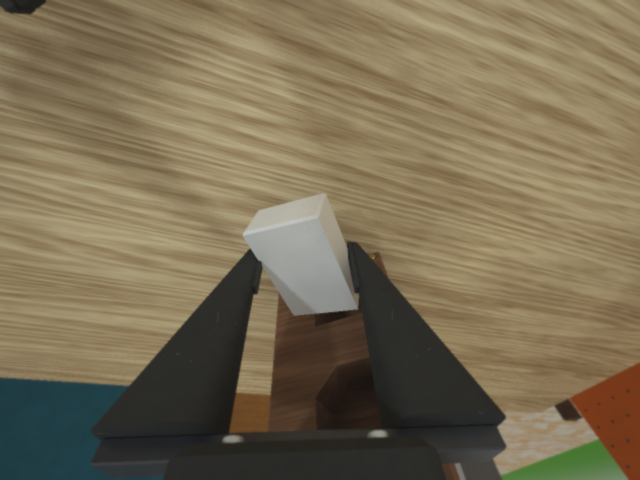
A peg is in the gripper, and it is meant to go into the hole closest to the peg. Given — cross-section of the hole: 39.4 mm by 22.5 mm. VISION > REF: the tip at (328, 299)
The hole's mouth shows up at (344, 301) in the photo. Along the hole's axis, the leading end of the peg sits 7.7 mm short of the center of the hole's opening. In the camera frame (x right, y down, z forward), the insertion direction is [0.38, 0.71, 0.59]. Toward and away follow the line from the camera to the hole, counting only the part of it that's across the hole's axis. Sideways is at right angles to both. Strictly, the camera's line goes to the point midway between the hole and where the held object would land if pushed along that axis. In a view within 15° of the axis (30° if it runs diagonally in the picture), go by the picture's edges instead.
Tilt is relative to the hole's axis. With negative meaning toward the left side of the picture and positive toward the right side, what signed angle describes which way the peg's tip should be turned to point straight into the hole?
+3°
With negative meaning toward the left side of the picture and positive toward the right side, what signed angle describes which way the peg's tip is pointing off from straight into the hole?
-3°
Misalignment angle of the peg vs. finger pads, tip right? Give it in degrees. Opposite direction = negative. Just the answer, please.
22
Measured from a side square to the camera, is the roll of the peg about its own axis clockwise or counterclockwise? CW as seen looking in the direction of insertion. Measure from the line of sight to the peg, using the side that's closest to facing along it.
clockwise
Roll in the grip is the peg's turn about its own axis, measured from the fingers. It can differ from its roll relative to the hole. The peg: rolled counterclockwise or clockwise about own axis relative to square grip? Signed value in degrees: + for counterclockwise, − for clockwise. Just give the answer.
-13
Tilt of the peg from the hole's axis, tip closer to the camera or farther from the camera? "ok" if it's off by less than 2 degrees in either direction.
closer
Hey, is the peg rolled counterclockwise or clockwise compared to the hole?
clockwise
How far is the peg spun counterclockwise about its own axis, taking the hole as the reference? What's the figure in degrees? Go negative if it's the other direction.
-12
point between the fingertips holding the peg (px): (306, 245)
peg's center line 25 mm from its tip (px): (312, 268)
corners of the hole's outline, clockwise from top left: (313, 296), (372, 277), (380, 307), (315, 326)
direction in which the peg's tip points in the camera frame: [0.35, 0.77, 0.53]
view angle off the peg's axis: 46 degrees
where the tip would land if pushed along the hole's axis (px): (332, 306)
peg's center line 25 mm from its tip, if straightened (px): (310, 271)
